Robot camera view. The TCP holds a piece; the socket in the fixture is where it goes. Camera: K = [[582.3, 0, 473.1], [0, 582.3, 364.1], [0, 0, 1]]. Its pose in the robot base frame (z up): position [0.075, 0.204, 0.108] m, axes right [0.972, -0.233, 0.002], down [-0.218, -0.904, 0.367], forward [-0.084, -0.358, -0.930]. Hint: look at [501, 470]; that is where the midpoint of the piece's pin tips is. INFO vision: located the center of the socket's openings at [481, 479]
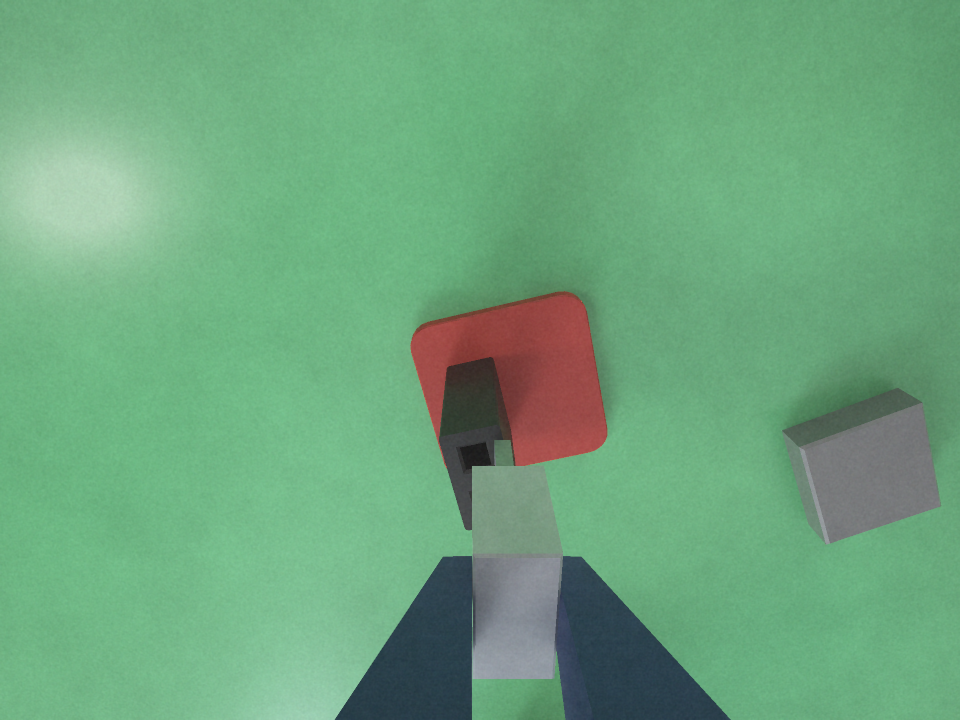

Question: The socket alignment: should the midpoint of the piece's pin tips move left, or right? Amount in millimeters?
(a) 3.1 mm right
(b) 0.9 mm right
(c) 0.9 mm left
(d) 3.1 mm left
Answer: d
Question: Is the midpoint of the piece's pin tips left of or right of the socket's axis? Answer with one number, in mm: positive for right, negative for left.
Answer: +3.1
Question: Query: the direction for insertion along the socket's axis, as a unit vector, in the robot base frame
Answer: [0.00, 0.00, -1.00]
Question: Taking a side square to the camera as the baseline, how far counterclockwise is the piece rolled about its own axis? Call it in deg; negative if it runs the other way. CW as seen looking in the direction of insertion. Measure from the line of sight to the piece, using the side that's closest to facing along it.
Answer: -6
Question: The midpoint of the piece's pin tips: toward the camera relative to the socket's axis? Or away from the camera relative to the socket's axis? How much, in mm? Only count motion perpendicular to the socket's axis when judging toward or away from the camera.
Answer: toward, 2.1 mm
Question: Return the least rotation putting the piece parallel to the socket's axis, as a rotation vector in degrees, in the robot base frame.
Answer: [0, 0, 0]
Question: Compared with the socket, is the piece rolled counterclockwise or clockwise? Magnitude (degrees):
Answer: clockwise, 13°
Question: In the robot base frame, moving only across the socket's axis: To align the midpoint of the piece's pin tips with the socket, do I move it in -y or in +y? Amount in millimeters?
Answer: -y, 1.6 mm
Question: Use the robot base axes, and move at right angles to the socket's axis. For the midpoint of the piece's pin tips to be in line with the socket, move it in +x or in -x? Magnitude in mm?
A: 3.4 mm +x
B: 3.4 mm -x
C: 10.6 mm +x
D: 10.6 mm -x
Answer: B
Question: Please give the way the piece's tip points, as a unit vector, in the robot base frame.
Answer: [0.00, 0.00, -1.00]
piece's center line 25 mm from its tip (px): [512, 592]
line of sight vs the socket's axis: 33°
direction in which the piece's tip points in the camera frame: [-0.01, -0.37, 0.93]
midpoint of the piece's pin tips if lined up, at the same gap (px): [481, 483]
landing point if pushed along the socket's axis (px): [501, 466]
